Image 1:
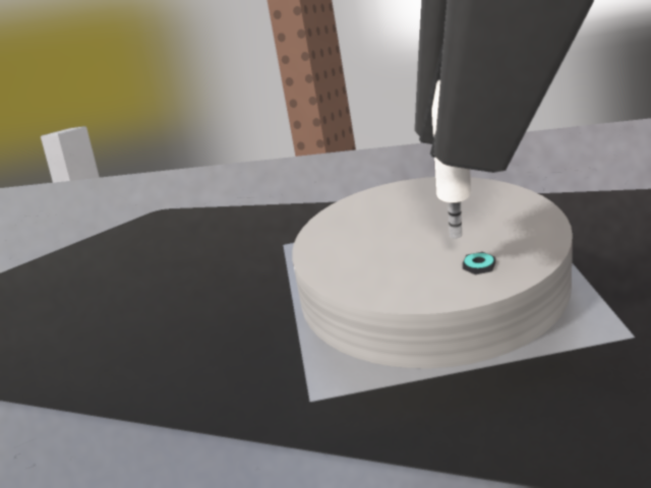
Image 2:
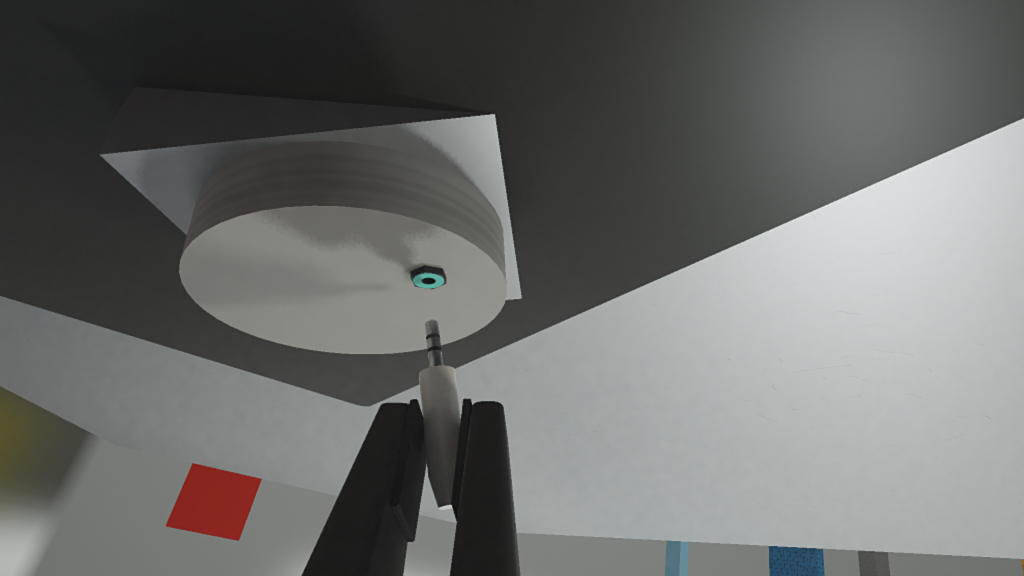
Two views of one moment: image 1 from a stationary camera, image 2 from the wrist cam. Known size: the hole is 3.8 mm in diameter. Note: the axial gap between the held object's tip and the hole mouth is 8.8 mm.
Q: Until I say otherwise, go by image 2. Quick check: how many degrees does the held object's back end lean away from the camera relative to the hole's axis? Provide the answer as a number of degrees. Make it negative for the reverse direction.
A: -1

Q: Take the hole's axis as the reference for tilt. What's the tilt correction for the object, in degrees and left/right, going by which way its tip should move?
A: 6° right

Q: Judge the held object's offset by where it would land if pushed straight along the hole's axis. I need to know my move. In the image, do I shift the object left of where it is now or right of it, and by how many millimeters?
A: Left of it, 0.9 mm

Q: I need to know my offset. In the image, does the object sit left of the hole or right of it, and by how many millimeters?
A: Right of it, 0.9 mm

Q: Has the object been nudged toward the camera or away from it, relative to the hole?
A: Away from it

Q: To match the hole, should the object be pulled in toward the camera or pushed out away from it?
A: Pulled in
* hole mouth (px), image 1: (478, 260)
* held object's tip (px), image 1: (455, 236)
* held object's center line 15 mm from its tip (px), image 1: (453, 189)
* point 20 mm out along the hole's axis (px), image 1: (475, 196)
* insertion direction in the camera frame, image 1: [0.14, 0.87, 0.48]
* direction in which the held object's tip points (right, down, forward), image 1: [0.13, 0.81, 0.57]
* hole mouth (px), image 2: (428, 280)
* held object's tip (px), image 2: (431, 321)
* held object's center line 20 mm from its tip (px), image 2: (439, 395)
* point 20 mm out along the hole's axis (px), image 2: (427, 353)
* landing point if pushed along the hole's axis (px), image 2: (431, 291)
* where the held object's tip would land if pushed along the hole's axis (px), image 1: (457, 263)

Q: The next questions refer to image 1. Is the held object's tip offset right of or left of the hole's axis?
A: left

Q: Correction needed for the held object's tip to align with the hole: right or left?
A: right
